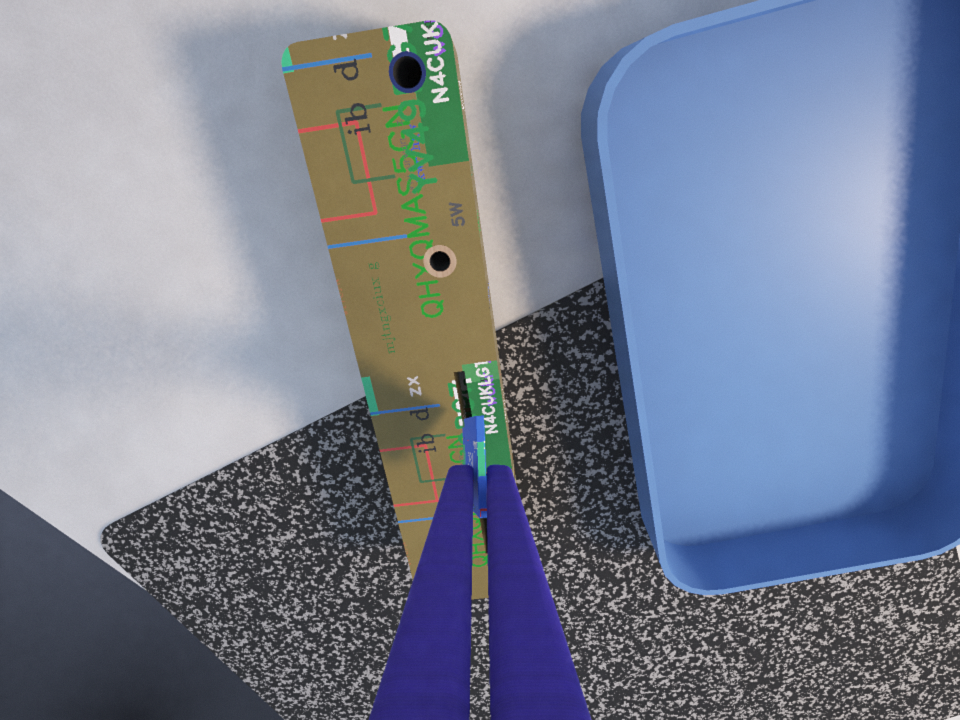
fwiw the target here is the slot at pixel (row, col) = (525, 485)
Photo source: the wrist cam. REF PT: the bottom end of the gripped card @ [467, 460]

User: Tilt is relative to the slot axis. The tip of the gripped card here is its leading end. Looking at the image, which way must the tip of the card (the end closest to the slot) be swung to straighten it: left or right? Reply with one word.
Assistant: right

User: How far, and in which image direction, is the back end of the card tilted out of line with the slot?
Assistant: 7° to the right

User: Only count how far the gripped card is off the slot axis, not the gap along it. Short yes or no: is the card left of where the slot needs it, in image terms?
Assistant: Yes

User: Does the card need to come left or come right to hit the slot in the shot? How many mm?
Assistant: Right, 6 mm

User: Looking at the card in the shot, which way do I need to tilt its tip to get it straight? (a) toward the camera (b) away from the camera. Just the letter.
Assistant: a

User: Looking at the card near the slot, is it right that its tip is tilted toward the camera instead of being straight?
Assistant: No

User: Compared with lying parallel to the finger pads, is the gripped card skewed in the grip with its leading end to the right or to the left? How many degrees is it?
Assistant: 8° left

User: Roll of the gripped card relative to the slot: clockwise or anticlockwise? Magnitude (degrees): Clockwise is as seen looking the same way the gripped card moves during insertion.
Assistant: 8° clockwise

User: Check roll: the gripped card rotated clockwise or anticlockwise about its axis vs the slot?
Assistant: Clockwise

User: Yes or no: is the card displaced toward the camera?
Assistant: Yes
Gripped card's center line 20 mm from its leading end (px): [475, 463]
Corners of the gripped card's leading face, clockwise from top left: [462, 419], [469, 419], [471, 501], [464, 501]
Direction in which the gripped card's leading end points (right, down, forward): [-0.13, 0.14, 0.98]
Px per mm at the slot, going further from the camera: 2.3
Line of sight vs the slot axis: 41°

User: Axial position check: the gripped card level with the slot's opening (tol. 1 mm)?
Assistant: No
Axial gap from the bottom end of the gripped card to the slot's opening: 12 mm
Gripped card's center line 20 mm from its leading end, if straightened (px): [465, 504]
